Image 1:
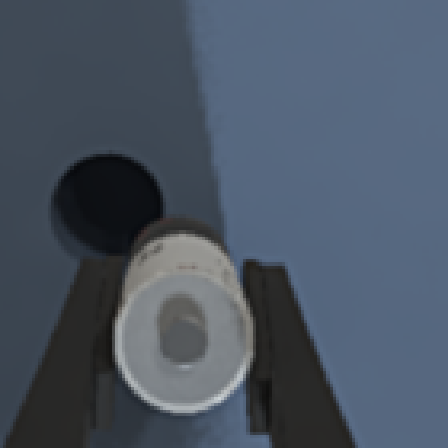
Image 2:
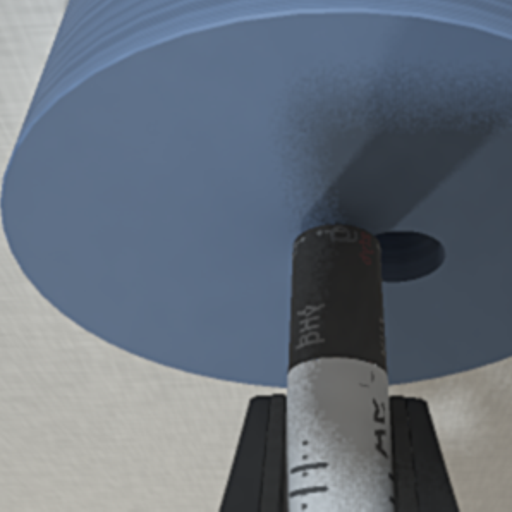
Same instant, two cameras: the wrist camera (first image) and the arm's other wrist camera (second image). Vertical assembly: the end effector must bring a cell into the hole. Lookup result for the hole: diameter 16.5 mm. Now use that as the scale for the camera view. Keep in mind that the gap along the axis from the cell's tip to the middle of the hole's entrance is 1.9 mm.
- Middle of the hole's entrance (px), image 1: x=107, y=211
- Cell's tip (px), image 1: x=179, y=267
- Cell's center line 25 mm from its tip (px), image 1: x=181, y=297
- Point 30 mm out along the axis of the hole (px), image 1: x=88, y=244
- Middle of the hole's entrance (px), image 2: x=397, y=257
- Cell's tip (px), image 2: x=336, y=246
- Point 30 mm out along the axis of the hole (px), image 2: x=418, y=440
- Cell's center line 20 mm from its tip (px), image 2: x=337, y=366
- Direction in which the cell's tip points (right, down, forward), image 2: [0.03, -0.73, 0.68]
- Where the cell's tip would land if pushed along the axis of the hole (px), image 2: x=335, y=236
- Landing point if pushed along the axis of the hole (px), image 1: x=180, y=264

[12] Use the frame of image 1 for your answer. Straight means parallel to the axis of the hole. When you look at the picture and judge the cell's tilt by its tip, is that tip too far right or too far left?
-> The tip is too far left.

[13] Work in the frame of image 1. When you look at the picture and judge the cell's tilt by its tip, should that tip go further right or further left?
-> The tip should go further right.

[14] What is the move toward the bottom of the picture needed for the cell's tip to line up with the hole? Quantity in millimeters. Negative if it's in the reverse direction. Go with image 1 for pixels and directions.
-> -7.4

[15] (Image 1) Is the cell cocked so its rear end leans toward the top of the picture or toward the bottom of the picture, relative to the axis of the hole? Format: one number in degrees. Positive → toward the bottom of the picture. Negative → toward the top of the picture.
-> -1
